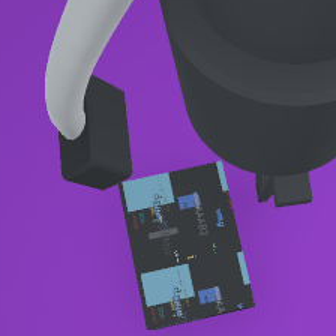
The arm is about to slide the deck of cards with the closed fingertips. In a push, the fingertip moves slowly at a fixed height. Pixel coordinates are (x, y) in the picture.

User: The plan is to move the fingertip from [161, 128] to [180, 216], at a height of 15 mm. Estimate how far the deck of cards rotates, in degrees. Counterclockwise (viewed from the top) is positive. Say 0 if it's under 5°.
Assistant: 0

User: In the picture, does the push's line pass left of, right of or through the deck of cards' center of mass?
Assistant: Through it

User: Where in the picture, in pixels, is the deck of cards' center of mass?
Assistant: [187, 246]

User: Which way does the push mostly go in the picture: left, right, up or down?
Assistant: down
